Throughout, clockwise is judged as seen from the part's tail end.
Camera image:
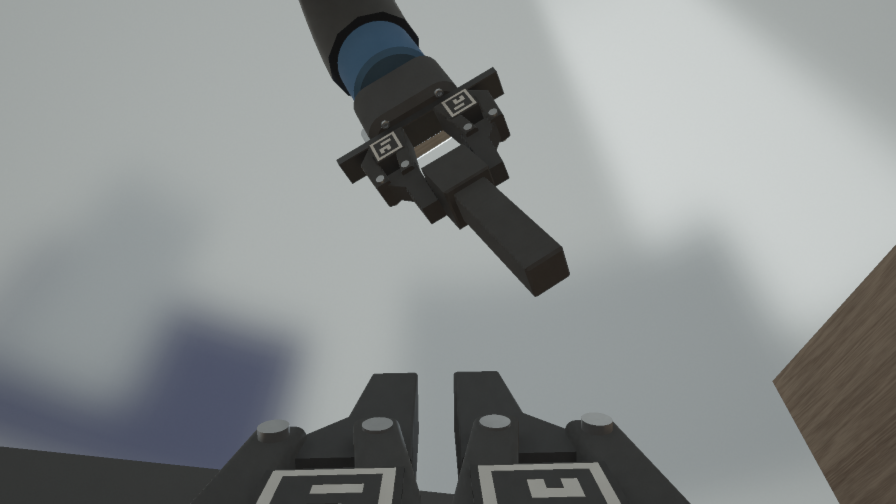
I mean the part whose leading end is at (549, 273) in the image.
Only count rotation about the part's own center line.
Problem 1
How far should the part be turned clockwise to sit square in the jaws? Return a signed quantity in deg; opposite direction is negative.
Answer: +4
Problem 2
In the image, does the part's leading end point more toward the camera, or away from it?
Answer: Toward
